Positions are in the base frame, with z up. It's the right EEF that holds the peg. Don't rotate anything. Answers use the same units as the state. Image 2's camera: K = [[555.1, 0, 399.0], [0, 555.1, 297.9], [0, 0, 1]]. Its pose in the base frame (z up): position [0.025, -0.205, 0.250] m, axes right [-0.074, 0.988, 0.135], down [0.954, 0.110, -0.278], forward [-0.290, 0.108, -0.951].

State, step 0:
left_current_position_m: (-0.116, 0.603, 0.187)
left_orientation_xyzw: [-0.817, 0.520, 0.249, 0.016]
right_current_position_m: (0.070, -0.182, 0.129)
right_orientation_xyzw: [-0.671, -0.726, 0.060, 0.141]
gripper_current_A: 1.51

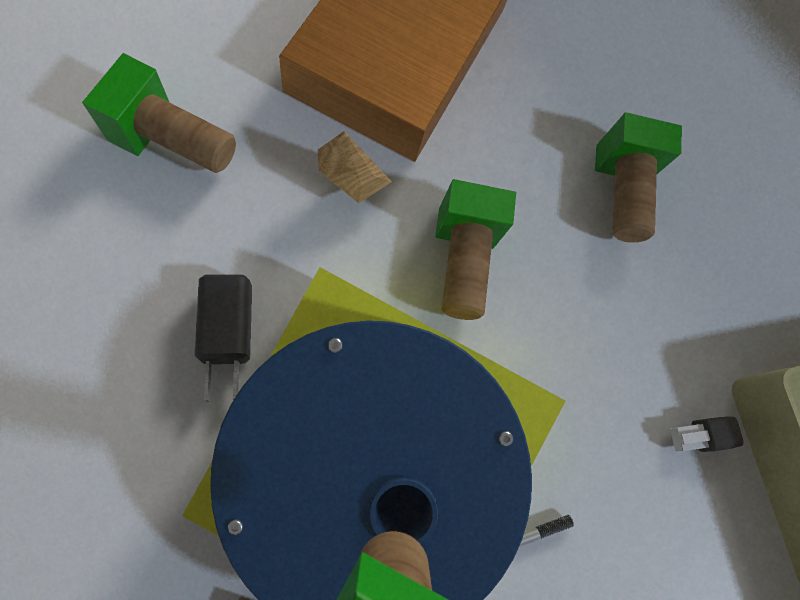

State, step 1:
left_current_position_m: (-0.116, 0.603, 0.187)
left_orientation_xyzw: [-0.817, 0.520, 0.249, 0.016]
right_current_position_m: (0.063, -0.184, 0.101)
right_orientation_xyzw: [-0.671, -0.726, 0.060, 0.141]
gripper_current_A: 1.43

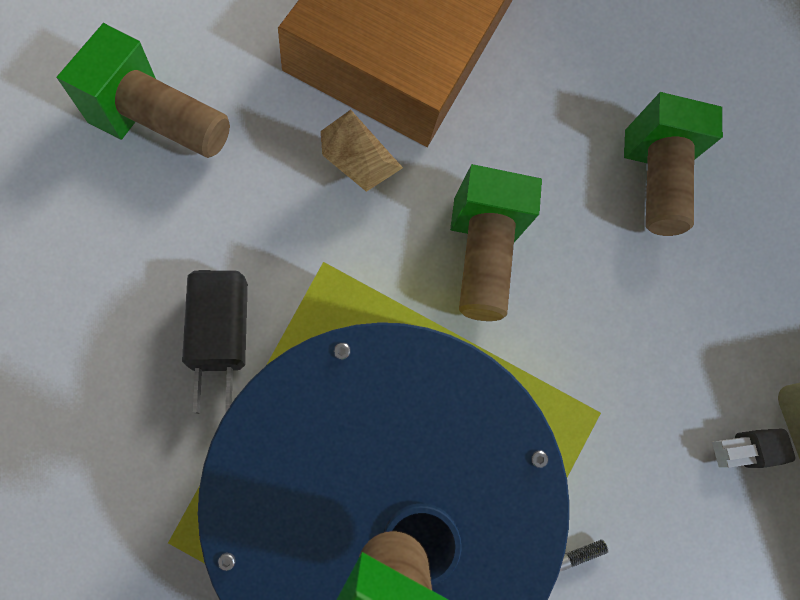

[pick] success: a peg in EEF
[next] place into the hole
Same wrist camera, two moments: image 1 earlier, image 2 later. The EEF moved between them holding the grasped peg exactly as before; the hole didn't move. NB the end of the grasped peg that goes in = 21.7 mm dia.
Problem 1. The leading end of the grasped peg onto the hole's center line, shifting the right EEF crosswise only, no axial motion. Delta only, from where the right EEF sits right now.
(-0.002, 0.009, 0.001)

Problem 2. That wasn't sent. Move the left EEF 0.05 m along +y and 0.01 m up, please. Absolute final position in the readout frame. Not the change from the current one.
(-0.116, 0.653, 0.197)

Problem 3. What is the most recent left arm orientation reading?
[-0.817, 0.520, 0.249, 0.016]
